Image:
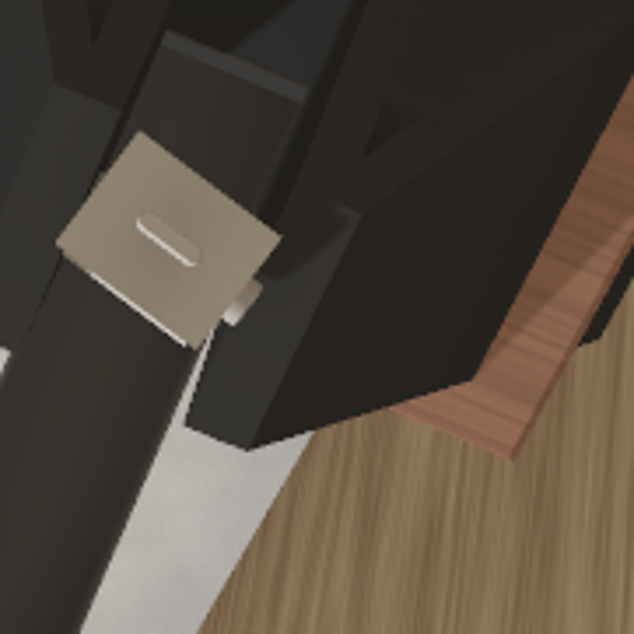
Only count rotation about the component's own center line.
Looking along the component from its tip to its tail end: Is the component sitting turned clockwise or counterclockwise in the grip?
clockwise
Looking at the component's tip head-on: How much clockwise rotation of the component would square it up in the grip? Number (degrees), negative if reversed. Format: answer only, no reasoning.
-13.8
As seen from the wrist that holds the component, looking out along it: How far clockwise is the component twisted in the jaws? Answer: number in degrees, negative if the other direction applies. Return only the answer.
-13.8
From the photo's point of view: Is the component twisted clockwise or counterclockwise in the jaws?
clockwise
